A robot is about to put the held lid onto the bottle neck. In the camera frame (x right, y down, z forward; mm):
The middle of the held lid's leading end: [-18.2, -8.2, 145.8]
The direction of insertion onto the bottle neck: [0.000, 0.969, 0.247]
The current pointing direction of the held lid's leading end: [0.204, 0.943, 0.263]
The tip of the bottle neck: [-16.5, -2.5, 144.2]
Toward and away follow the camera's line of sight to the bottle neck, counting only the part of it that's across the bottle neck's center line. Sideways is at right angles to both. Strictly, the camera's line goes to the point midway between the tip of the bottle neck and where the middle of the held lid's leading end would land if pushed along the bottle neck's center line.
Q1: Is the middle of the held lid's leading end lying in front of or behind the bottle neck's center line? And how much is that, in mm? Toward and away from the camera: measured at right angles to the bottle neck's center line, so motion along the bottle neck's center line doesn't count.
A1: Behind, 3.2 mm

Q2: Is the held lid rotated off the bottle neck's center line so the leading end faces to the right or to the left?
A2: Right

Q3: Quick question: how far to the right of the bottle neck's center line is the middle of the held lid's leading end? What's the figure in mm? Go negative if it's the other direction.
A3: -1.4
